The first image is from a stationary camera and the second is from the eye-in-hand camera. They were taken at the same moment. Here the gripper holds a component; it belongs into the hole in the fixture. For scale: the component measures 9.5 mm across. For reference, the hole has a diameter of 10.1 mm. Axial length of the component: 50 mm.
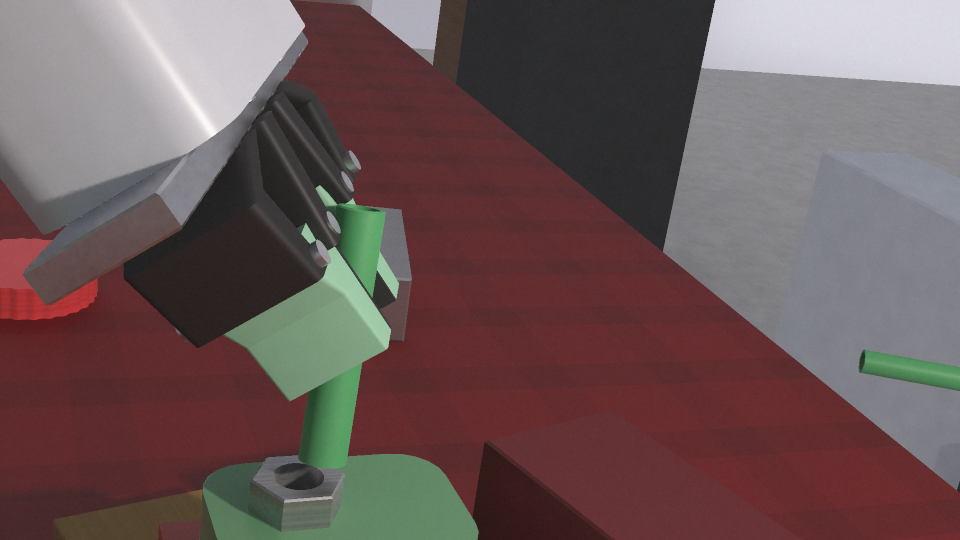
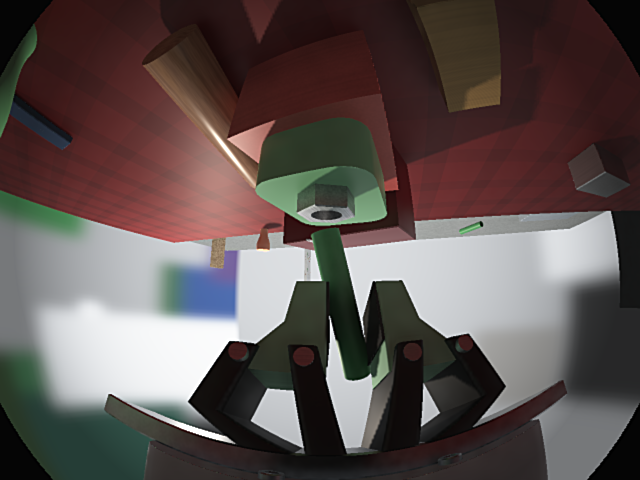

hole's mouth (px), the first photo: (298, 476)
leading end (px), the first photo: (322, 460)
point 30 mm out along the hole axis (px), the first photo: (312, 339)
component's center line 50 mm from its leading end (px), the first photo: (361, 209)
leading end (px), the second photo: (325, 232)
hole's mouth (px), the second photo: (326, 215)
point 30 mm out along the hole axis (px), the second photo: (325, 311)
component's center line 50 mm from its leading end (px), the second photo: (357, 373)
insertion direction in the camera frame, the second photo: [0.01, -0.98, 0.21]
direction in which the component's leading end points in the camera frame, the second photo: [-0.22, -0.96, 0.18]
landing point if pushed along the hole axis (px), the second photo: (325, 219)
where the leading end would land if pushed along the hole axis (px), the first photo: (320, 480)
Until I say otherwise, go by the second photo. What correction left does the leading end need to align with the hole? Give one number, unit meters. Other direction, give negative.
0.000
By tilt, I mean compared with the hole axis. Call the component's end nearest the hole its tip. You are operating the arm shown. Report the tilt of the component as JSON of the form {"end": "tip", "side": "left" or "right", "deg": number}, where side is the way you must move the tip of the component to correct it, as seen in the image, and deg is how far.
{"end": "tip", "side": "right", "deg": 13}
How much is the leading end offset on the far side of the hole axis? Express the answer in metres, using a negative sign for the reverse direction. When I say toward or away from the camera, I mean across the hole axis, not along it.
0.004
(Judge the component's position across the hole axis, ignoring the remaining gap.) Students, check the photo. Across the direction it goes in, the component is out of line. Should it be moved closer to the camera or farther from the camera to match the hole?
Closer
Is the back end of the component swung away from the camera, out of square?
Yes
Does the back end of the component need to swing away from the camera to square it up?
No
